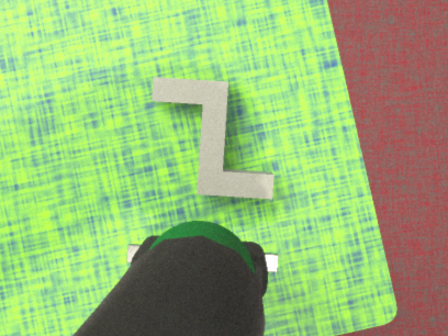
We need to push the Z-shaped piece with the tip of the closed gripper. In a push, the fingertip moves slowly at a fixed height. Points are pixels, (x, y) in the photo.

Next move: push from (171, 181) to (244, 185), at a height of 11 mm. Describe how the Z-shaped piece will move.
It slides, and turns counterclockwise by about 35° (seen from above).

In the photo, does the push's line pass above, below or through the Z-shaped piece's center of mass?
Below it

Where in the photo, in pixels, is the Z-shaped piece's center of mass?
(213, 137)

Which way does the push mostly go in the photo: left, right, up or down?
right
